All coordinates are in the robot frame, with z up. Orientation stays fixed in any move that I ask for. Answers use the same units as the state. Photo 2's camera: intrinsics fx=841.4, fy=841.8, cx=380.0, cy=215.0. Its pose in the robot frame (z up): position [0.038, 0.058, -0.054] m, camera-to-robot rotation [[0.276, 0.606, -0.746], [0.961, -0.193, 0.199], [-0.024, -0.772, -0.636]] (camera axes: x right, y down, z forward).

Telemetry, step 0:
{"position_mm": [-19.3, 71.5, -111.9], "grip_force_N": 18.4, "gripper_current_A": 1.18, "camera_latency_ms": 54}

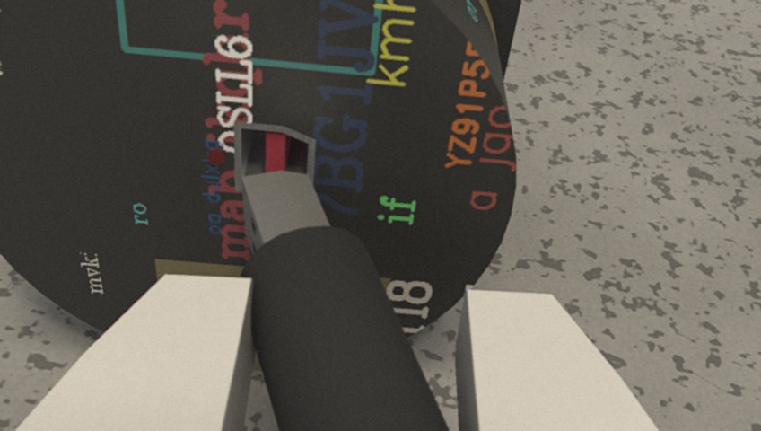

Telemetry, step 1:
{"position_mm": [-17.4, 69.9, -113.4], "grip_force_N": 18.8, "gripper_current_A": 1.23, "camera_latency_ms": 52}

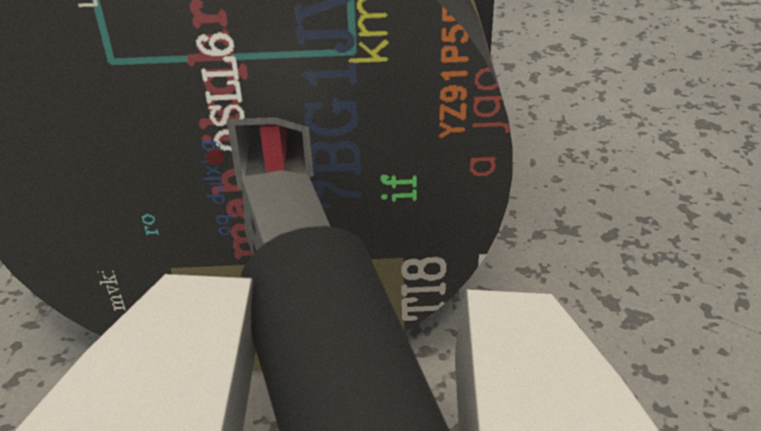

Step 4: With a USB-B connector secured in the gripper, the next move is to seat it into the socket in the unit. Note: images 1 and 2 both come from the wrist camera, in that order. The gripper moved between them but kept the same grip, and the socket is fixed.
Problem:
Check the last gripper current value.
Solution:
1.23 A
